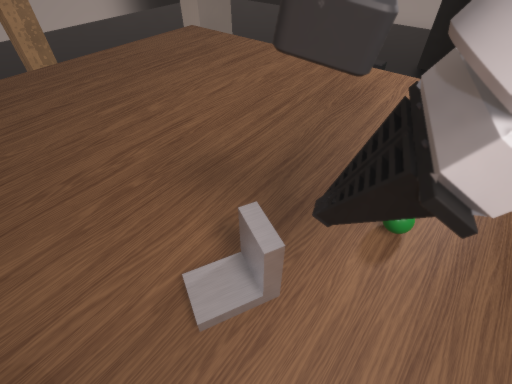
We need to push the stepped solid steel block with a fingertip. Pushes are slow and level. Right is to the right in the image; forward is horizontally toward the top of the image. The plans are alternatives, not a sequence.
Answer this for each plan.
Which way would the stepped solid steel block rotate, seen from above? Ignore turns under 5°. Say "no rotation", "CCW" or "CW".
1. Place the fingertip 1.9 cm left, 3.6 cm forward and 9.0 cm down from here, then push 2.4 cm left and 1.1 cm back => CCW
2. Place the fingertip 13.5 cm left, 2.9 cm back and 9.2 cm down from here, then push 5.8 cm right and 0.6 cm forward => CCW
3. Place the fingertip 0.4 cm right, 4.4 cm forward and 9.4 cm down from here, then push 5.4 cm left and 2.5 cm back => CCW
